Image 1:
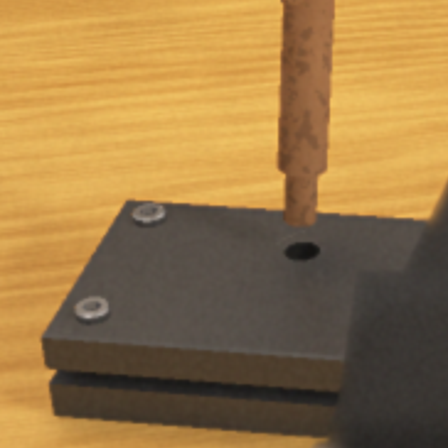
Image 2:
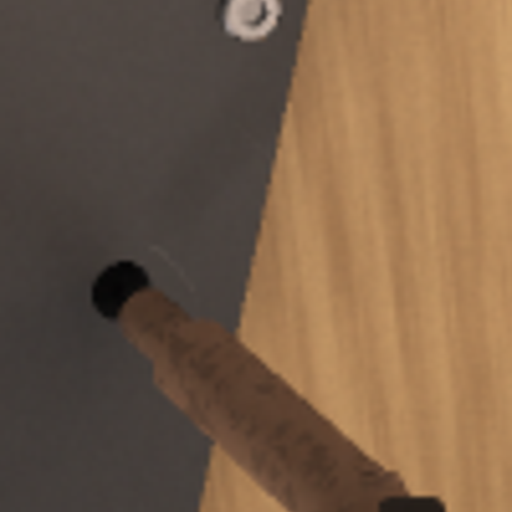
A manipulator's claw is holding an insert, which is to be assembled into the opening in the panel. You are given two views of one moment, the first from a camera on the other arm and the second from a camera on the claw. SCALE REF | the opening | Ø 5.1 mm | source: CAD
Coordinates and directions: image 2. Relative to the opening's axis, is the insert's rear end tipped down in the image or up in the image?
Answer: down
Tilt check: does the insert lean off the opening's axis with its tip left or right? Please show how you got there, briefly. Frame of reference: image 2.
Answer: Tip at [144, 314]
30 mm back along its center line: [341, 496]
If it were straight, that would be at [296, 467]
The difference has a component of 48.1 px right
At about 13.26 px/mm, that's 48.1 / 13.26 = 3.6 mm
Its rear end leans asin(3.6 / 30) = 7° that way, so its tip points left
Final answer: left
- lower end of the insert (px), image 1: [299, 220]
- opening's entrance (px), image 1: [302, 251]
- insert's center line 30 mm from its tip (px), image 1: [308, 16]
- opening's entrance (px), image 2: [121, 291]
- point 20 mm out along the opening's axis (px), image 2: [214, 385]
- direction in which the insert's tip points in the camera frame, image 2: [-0.52, -0.47, 0.71]
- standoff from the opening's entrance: 5.1 mm
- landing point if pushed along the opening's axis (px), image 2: [121, 291]
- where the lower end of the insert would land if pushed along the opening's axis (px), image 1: [302, 251]
